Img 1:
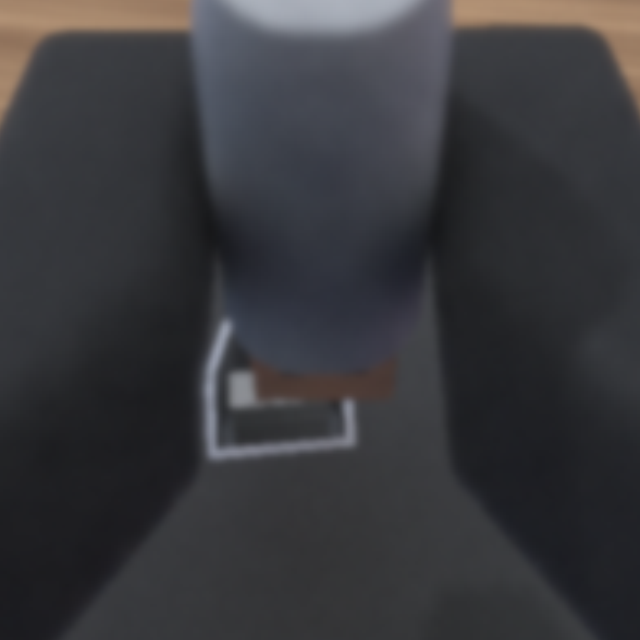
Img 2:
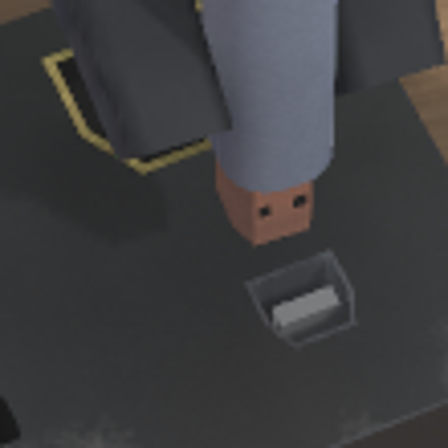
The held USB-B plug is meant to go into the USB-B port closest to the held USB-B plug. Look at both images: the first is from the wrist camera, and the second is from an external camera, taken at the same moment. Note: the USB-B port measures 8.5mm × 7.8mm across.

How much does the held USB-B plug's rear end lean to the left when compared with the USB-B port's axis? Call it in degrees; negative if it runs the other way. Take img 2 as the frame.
0
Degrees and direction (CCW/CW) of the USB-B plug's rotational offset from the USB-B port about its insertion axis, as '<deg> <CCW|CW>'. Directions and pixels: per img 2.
4 CW
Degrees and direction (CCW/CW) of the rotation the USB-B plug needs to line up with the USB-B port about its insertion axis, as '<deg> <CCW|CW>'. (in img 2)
4 CCW
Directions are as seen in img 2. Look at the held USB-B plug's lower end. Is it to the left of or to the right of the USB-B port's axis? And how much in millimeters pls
Left, 3.7 mm
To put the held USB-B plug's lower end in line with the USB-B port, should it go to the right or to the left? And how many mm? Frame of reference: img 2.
Right, 3.7 mm
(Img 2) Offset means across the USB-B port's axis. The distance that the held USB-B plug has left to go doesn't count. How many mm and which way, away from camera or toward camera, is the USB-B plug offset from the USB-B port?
1.1 mm away from the camera.
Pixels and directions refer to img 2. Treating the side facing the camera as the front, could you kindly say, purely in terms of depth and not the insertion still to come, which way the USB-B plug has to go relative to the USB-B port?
Toward the front
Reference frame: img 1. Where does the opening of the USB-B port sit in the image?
(278, 382)
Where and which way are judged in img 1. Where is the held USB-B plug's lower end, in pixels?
(323, 337)
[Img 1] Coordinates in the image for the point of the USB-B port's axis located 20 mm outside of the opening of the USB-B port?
(270, 271)
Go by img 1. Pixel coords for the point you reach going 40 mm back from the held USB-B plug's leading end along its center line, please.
(322, 19)
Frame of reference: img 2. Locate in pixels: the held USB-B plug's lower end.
(269, 207)
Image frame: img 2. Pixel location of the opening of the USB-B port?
(306, 301)
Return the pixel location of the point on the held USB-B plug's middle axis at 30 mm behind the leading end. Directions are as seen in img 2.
(269, 26)
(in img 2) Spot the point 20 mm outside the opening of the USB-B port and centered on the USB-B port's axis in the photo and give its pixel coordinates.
(308, 192)
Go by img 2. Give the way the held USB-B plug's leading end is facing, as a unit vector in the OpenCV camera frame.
[0.00, 0.57, 0.82]
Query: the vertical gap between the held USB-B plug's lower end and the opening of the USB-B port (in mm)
15.5 mm
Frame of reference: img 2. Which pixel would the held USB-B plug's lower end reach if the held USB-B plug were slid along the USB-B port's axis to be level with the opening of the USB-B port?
(268, 291)
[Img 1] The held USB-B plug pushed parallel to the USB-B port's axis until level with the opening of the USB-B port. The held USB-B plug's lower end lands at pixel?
(324, 418)
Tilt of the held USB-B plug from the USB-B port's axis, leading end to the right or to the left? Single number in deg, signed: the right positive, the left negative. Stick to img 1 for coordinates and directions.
0
